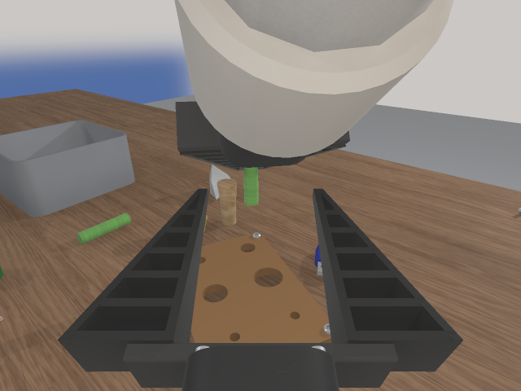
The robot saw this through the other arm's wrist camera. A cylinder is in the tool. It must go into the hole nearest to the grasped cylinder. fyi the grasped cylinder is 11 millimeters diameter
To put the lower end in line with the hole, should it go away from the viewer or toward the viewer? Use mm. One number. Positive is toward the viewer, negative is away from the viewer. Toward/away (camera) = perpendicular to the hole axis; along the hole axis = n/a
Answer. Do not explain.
0
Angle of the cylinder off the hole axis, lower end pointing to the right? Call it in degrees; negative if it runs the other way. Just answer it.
0
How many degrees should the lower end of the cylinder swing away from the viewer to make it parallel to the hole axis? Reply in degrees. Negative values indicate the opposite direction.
0
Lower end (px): (251, 202)
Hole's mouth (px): (247, 247)
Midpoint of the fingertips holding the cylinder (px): (250, 166)
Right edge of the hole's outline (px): (255, 247)
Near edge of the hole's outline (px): (247, 252)
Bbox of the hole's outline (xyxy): [240, 243, 255, 252]
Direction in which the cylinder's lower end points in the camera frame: [0.00, 0.90, 0.44]
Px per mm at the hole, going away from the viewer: 0.7
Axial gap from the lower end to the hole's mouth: 43 mm
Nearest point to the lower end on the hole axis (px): (246, 202)
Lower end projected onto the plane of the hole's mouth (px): (252, 247)
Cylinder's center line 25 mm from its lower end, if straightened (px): (250, 173)
